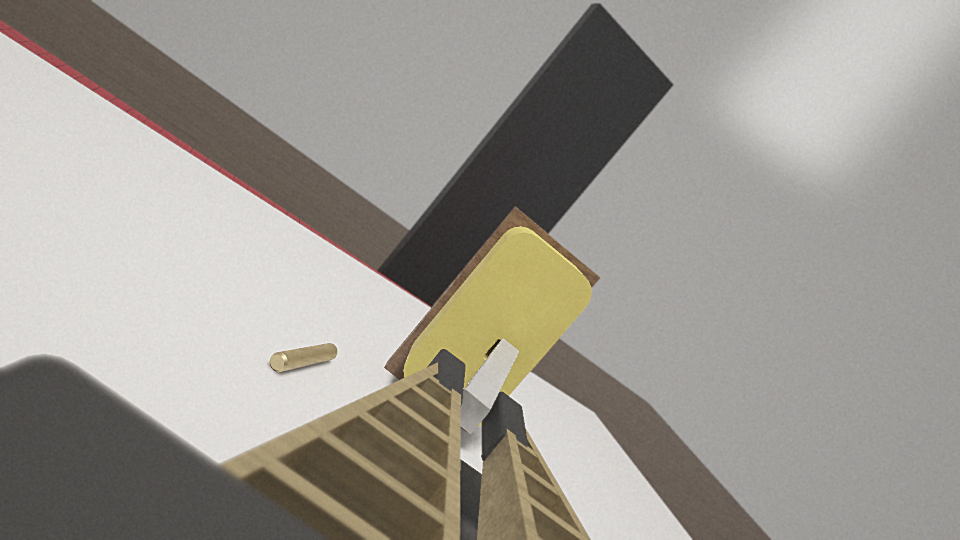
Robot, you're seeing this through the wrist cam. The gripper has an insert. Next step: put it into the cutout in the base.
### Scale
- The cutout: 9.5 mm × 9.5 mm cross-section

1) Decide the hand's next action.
Swing the insert's back end 7.4° to the right and 7.5° away from the viewer, pivoting on its tip. Move the insert 2 mm to the left and 2 mm away from the viewer. Then slide it straight in.
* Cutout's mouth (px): [500, 355]
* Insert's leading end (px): [504, 352]
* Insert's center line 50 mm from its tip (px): [487, 381]
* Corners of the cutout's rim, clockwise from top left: [498, 338], [517, 353], [501, 371], [483, 356]
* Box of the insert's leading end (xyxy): [489, 337, 519, 367]
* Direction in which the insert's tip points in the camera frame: [0.15, -0.04, 0.99]
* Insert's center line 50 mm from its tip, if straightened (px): [509, 400]
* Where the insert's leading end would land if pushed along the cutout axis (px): [504, 350]
